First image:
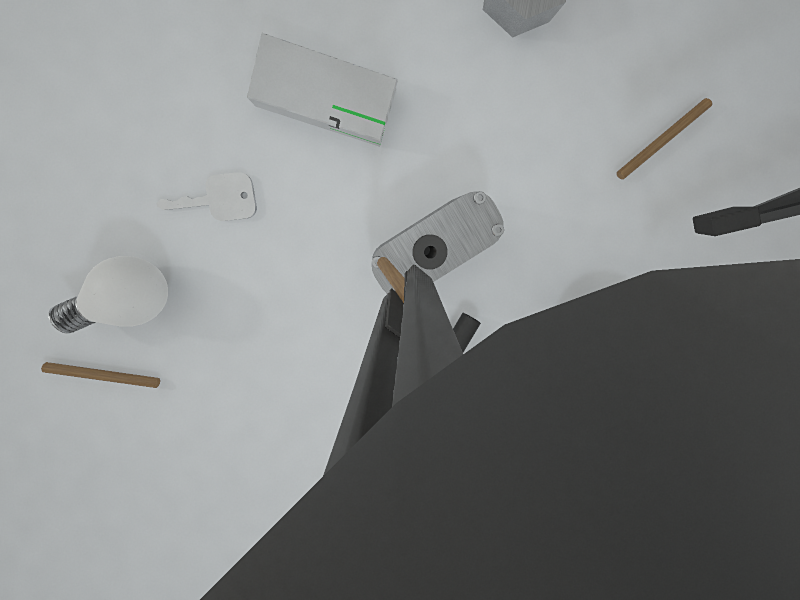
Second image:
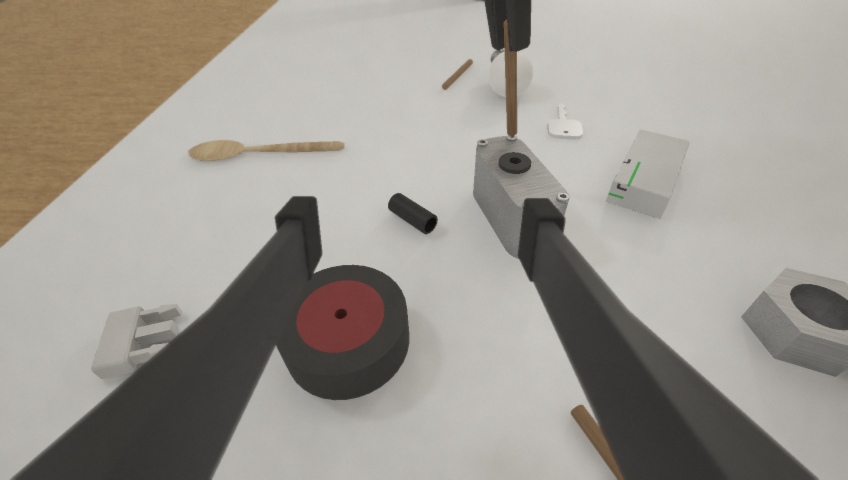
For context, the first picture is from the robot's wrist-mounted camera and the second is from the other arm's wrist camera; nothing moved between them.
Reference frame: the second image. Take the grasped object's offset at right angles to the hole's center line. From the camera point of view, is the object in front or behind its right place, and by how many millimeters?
Behind, 24.5 mm
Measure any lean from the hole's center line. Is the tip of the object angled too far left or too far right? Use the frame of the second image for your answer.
Too far right
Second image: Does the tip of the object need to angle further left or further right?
Further left
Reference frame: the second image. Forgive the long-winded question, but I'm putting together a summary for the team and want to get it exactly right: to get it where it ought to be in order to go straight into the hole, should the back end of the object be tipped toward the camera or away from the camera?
Away
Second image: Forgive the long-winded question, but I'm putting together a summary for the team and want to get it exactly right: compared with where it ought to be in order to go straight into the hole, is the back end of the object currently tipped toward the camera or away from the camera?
Toward
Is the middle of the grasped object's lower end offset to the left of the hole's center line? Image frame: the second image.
Yes
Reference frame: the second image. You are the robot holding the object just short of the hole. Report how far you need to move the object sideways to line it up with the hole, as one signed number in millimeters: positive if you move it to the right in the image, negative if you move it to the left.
+3.9 mm
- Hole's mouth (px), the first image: (430, 252)
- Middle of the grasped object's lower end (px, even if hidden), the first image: (383, 262)
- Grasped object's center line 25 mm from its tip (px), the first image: (391, 273)
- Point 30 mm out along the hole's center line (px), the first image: (439, 255)
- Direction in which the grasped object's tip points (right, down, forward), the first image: [-0.19, -0.28, 0.94]
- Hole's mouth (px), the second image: (515, 160)
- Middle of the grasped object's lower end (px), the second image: (512, 133)
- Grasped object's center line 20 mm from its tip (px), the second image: (511, 103)
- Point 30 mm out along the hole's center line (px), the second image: (522, 110)
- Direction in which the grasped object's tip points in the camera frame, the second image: [0.17, 0.64, 0.75]
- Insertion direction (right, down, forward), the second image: [0.03, 0.72, 0.70]
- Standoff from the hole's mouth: 2.8 mm
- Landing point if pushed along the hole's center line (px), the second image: (511, 137)
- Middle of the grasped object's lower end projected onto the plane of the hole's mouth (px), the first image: (382, 262)
